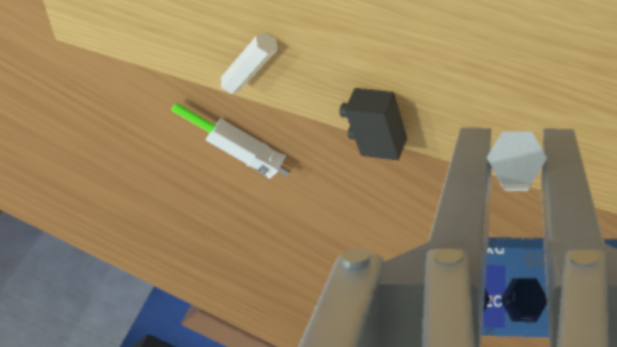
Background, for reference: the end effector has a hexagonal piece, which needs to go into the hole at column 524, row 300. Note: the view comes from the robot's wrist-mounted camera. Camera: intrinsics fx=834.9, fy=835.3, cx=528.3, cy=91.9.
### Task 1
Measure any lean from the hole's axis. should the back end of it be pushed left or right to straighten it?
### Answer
left
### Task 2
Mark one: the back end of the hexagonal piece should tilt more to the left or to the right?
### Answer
left
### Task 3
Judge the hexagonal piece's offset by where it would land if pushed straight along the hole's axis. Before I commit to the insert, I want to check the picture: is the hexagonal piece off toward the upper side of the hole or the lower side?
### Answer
It's off toward the upper side in the picture.
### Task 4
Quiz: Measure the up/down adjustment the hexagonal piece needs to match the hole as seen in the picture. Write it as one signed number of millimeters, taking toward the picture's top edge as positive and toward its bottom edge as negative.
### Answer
-34.0 mm
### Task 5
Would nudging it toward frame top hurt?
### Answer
Yes
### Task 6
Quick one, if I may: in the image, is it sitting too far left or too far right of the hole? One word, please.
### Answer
left
